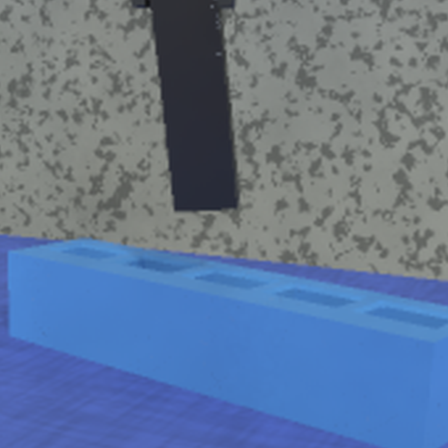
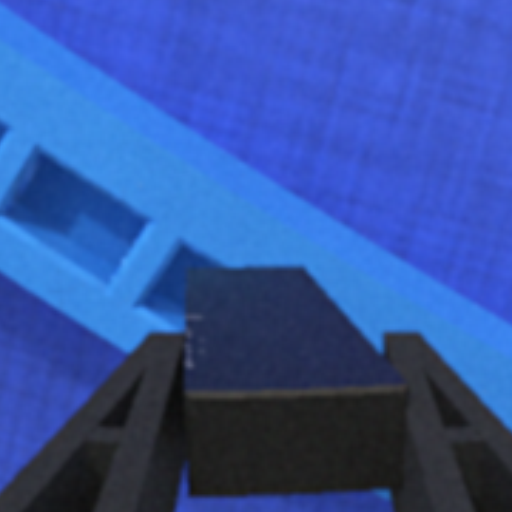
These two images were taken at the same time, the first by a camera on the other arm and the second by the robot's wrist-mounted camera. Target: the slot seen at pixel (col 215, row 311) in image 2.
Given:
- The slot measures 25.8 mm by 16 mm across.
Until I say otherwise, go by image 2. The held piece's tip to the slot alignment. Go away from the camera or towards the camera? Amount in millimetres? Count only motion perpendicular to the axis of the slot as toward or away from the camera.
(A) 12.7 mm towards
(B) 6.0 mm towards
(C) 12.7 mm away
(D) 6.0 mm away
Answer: C
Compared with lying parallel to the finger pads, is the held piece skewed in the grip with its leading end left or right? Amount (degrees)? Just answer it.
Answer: left, 5 degrees
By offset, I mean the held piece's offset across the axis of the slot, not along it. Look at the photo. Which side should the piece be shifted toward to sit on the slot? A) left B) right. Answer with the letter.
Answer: A
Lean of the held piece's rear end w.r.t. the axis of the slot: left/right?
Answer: right
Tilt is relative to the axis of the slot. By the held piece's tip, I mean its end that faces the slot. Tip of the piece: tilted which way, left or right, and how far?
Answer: 4° to the left
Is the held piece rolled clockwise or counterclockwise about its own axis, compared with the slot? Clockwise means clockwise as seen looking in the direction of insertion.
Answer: counterclockwise
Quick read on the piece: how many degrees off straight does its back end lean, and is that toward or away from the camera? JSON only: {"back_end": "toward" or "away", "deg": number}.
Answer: {"back_end": "toward", "deg": 10}
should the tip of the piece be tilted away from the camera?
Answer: no
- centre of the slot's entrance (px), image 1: (230, 278)
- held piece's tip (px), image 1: (207, 206)
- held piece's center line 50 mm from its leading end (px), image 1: (191, 50)
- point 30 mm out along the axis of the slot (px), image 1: (232, 188)
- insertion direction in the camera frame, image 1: [0.00, 0.97, 0.25]
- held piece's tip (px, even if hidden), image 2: (244, 295)
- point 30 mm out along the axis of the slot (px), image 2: (204, 366)
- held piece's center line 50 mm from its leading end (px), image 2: (267, 357)
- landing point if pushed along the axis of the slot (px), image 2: (249, 255)
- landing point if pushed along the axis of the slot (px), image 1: (205, 284)
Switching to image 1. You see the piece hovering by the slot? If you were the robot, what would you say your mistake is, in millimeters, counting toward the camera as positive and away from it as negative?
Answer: +11.0 mm
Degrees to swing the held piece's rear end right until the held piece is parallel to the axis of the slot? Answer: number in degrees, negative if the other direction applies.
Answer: 6
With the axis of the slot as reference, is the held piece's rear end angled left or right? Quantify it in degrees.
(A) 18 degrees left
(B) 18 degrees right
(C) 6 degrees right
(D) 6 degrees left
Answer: D
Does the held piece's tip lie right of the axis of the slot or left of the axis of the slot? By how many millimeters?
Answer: left, 8.0 mm
